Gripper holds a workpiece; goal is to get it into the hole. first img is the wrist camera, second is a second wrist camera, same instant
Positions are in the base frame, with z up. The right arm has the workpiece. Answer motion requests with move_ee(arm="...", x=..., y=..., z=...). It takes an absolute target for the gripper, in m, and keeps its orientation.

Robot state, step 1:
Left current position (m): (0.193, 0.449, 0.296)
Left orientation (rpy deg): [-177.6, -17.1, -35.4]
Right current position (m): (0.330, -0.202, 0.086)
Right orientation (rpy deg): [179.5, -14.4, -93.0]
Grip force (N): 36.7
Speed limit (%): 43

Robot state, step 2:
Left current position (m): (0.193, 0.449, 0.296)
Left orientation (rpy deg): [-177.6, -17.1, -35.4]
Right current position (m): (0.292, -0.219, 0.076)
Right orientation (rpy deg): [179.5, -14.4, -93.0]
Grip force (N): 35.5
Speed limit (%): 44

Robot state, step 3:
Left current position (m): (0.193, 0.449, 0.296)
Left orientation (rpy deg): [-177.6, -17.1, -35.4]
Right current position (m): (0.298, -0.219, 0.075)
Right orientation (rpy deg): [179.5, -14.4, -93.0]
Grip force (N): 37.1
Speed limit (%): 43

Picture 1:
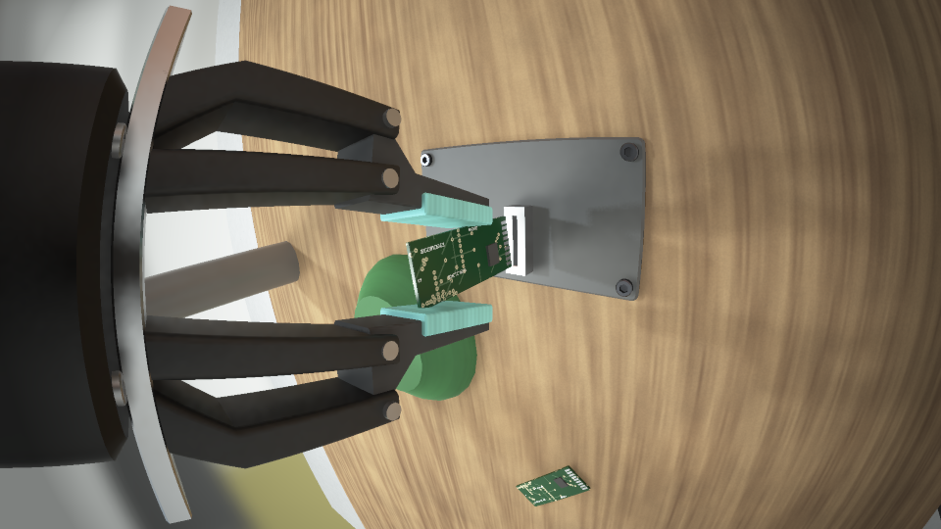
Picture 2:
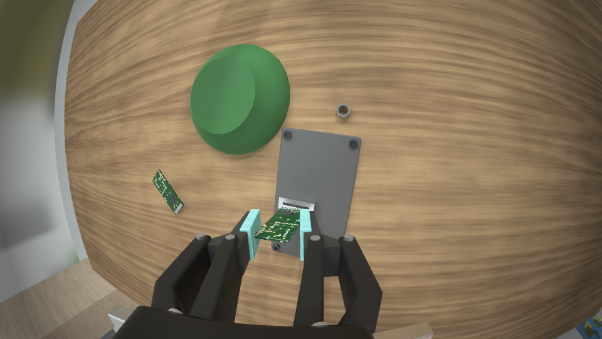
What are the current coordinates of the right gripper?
(0.298, -0.219, 0.075)
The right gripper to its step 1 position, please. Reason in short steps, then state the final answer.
Now at (0.298, -0.219, 0.075)
Move by (0.032, 0.017, 0.011)
x: 0.298 + 0.032 = 0.330
y: -0.219 + 0.017 = -0.202
z: 0.075 + 0.011 = 0.086
Answer: move_ee(arm="right", x=0.330, y=-0.202, z=0.086)
